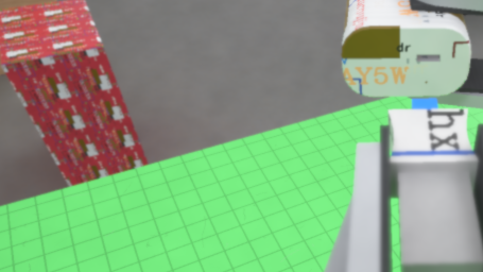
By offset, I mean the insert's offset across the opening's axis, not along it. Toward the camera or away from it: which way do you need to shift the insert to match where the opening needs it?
Away
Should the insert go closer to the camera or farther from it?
Farther
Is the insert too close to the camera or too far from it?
Too close
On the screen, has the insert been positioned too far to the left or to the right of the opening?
It has been positioned too far to the left.
